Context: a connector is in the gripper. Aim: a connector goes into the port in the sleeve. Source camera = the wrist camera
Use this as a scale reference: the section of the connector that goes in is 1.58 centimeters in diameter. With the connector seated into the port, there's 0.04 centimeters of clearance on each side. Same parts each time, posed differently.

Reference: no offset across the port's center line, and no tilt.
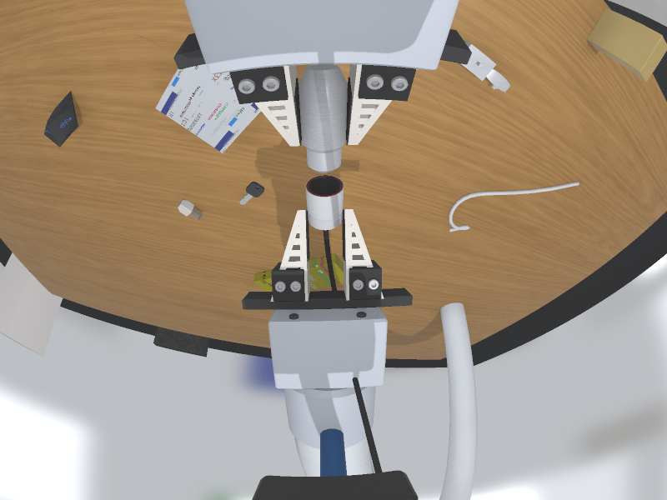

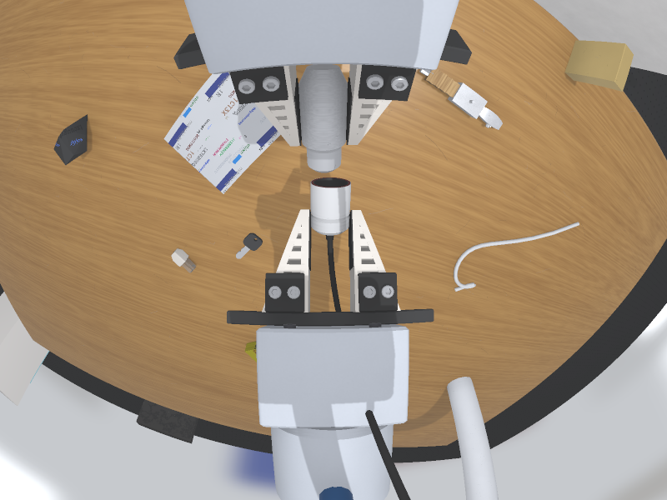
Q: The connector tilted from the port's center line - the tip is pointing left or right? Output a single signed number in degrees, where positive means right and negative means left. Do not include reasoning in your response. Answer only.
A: 1
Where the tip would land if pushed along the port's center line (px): (324, 180)
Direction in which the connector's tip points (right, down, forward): [0.00, 0.66, 0.75]

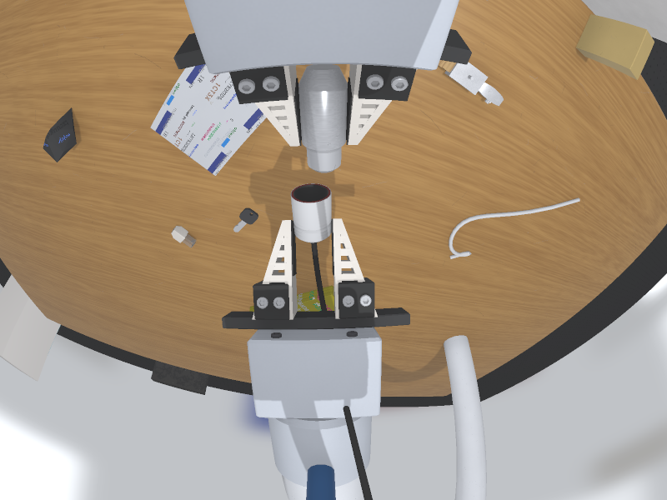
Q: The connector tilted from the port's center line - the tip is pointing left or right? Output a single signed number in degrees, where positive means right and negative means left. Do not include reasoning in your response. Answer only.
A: 0
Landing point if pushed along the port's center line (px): (324, 184)
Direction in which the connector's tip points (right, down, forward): [0.00, 0.66, 0.75]

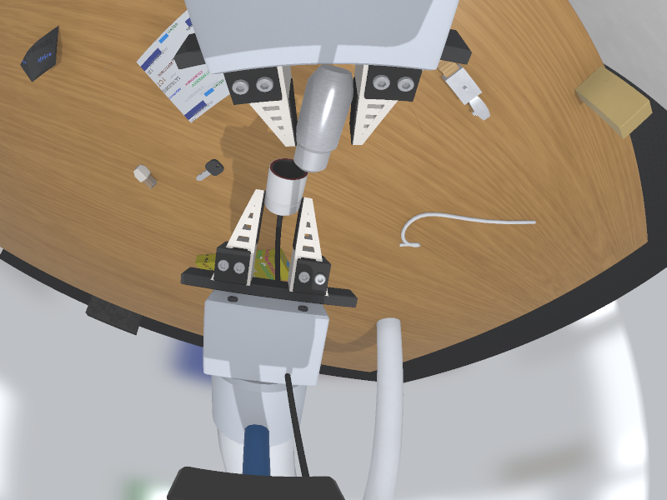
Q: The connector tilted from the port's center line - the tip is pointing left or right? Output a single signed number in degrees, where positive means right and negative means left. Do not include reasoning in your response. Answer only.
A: 0
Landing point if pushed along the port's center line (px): (307, 172)
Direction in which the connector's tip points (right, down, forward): [-0.26, 0.65, 0.72]

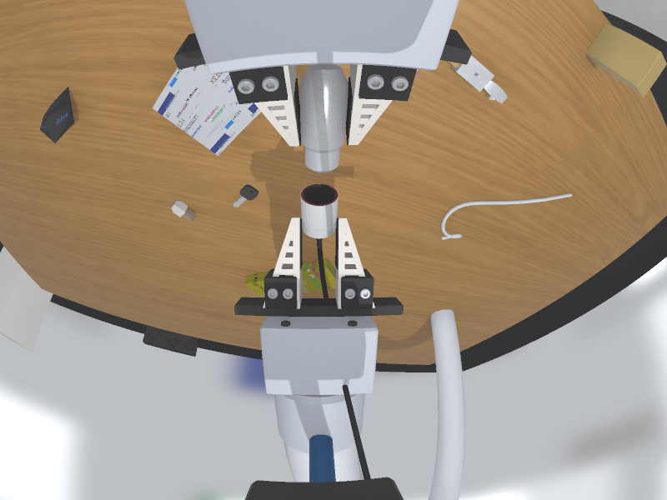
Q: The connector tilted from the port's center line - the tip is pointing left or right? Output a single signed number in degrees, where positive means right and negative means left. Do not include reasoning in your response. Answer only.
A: 0
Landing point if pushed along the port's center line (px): (321, 191)
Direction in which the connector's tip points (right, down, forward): [-0.04, 0.67, 0.74]

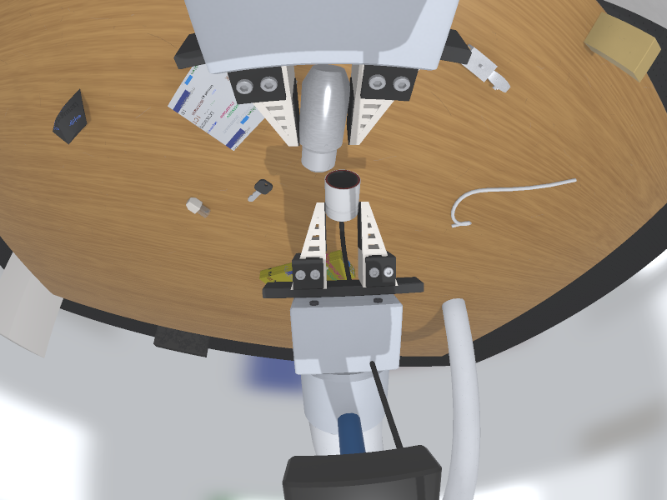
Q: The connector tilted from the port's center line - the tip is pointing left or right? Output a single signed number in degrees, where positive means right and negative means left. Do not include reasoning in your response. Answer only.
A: -6
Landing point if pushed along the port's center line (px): (318, 189)
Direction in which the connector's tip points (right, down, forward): [-0.12, 0.63, 0.77]

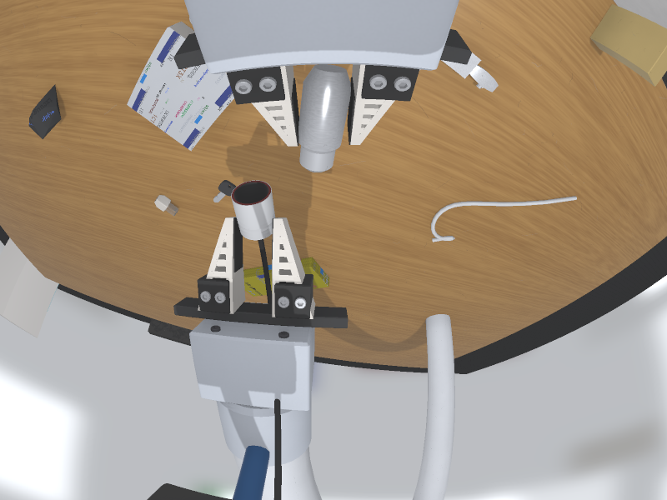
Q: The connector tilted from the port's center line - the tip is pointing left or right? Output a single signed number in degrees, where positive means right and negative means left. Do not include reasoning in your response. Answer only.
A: -6
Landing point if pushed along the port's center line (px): (315, 175)
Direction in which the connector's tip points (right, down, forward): [-0.15, 0.63, 0.76]

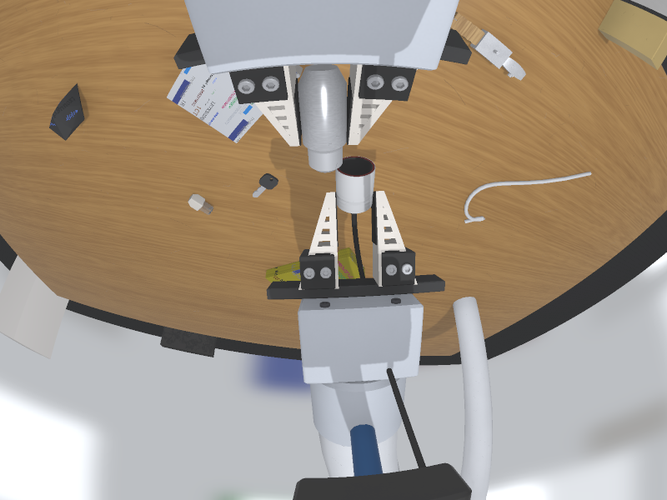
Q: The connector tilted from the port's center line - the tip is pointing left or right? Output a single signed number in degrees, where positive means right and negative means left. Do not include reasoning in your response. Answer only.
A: 0
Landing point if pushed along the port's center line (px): (325, 166)
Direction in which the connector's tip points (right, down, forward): [0.02, 0.64, 0.77]
